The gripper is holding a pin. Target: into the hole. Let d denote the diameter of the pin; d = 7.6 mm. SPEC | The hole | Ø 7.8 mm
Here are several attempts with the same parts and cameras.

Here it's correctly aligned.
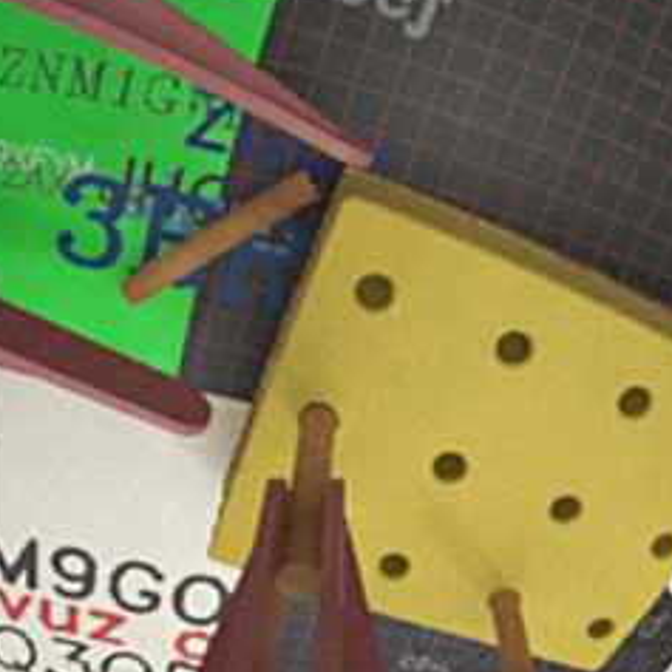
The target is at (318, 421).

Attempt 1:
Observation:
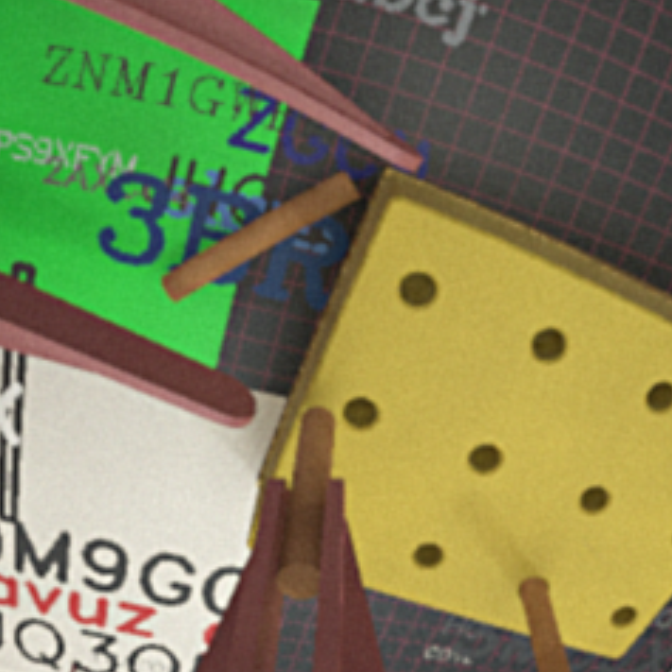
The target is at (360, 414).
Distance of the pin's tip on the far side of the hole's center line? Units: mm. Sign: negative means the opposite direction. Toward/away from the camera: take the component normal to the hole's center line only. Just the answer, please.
-1

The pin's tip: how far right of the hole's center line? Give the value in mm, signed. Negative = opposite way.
-9

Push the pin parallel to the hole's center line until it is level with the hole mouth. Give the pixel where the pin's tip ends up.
(319, 408)

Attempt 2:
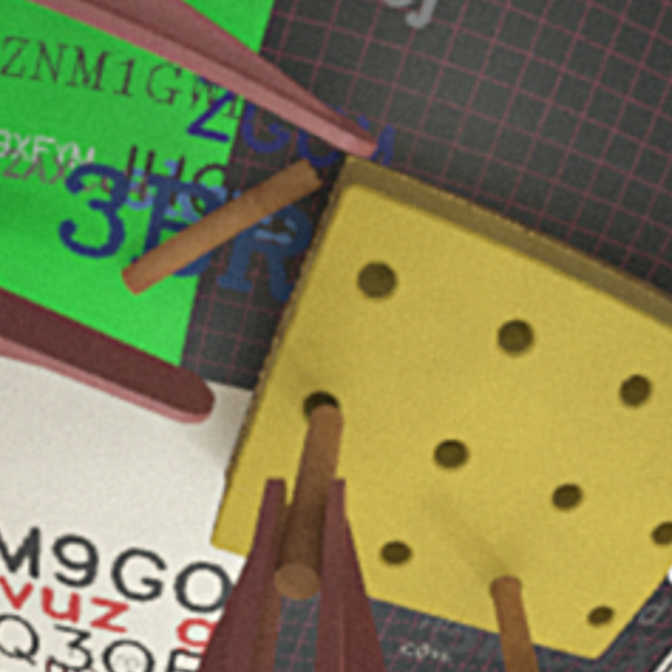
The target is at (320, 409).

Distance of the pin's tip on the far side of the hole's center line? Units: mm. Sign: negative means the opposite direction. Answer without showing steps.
2

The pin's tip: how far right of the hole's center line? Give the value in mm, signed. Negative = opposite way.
2

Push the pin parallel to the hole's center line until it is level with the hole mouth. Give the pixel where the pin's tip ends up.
(327, 416)

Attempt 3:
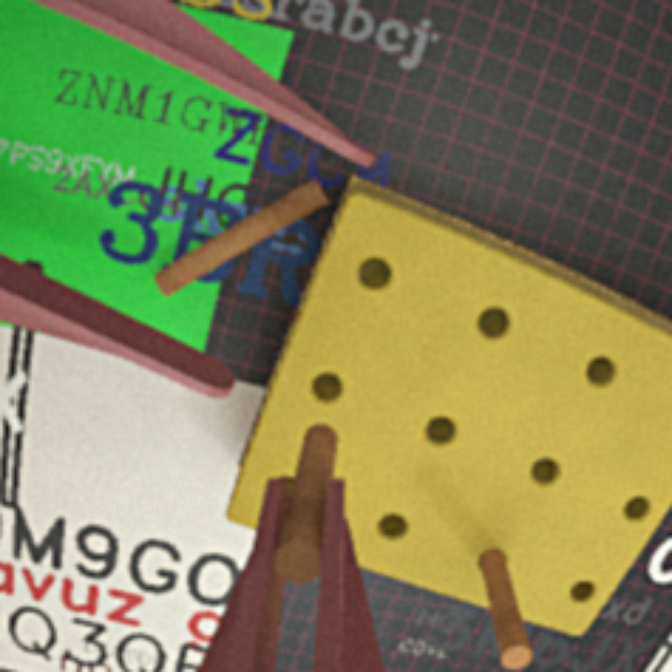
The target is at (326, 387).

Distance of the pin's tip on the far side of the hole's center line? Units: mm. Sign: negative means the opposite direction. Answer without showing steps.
2

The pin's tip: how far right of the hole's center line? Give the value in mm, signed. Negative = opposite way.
0

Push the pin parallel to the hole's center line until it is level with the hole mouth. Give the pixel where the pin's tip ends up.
(326, 394)

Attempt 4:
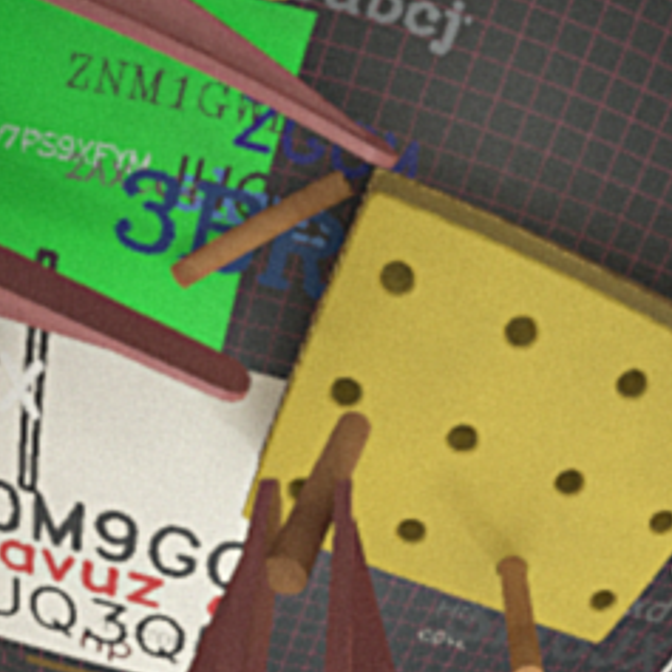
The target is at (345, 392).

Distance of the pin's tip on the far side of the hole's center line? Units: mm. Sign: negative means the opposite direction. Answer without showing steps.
-3

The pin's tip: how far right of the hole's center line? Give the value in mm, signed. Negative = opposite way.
3

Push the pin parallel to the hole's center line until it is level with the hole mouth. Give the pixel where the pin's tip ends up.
(360, 385)

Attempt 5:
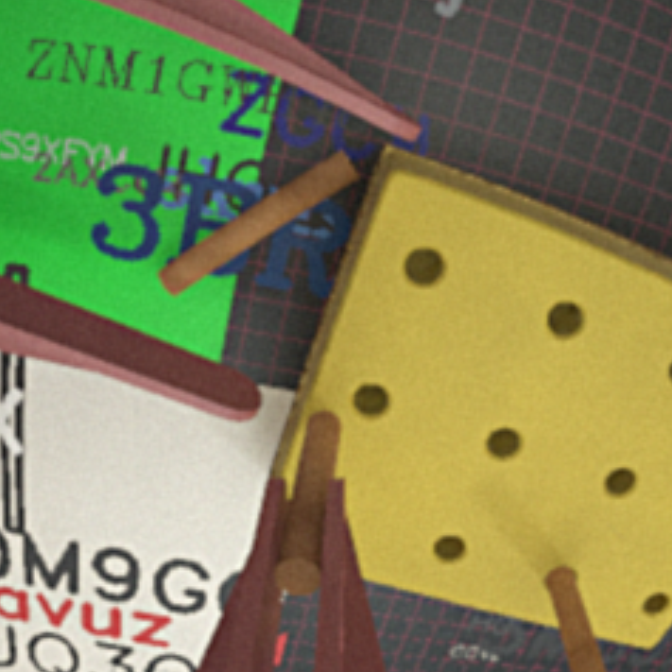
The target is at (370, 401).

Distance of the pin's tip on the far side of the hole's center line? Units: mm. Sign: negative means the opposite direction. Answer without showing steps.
6

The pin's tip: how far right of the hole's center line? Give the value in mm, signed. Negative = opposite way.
-10

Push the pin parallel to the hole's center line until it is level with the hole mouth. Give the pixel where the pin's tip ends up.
(324, 425)

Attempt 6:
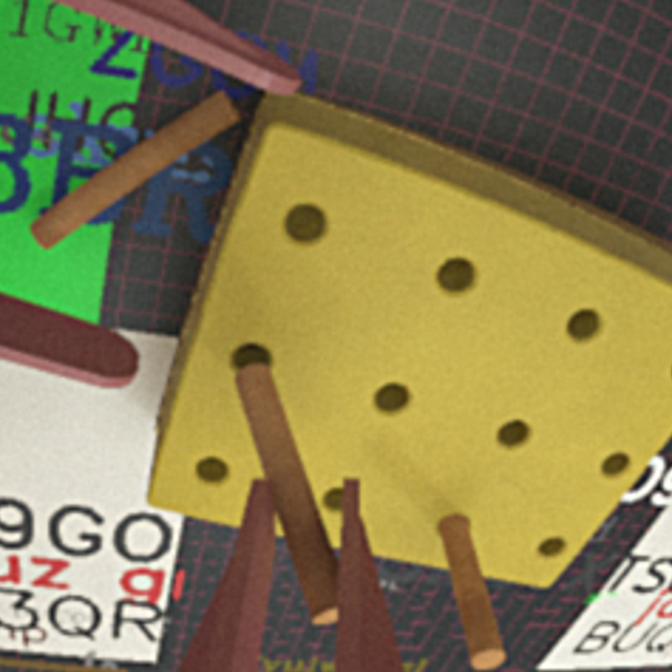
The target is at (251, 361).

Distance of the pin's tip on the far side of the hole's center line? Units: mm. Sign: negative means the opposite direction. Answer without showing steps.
2

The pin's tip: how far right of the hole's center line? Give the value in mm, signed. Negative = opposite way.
0

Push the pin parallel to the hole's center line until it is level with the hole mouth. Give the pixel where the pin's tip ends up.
(252, 367)

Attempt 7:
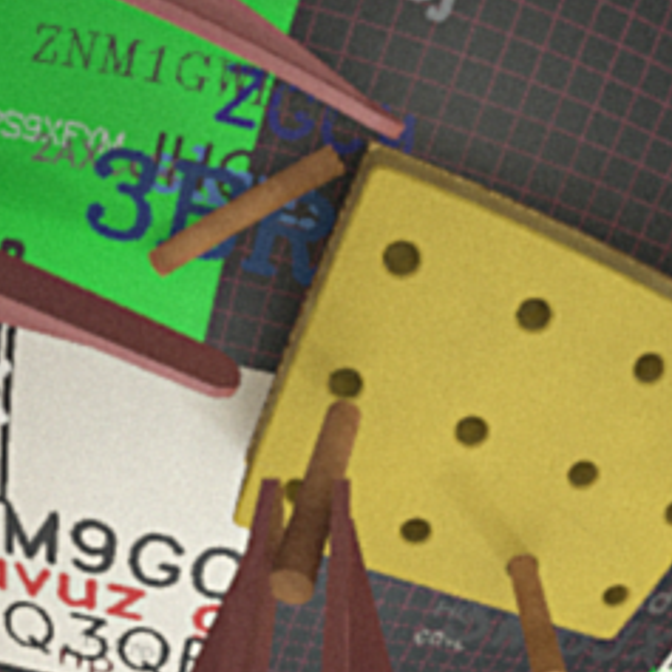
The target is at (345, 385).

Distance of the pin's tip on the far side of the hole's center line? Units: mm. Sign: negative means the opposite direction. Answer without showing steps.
3

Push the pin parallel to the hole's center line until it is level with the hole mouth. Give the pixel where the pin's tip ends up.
(344, 396)
